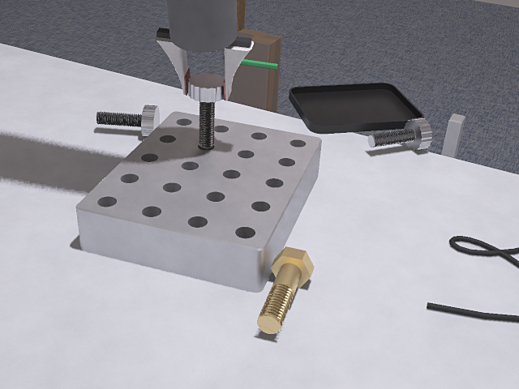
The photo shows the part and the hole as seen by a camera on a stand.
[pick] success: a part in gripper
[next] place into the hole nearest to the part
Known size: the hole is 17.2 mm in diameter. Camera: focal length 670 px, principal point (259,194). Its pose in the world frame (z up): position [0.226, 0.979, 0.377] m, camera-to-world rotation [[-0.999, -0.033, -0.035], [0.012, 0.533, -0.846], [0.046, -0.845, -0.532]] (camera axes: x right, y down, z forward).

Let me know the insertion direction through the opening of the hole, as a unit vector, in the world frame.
[0.00, 0.00, -1.00]
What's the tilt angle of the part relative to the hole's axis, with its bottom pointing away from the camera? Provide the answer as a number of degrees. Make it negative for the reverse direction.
0
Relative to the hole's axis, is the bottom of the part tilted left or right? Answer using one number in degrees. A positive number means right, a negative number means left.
-1
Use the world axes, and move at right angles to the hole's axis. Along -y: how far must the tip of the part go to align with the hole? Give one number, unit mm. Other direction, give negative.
-1.3
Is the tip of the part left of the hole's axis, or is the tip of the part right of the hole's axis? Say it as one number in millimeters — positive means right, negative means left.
0.3
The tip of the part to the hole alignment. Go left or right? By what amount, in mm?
0.3 mm left
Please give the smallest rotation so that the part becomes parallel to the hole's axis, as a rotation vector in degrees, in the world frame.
[0, 1, 0]
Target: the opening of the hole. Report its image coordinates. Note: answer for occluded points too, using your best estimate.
(206,146)
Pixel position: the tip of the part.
(206,144)
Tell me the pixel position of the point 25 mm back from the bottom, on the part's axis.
(206,123)
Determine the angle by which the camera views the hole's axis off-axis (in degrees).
62
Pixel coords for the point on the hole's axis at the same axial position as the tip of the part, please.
(206,145)
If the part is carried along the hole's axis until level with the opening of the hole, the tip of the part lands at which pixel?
(206,145)
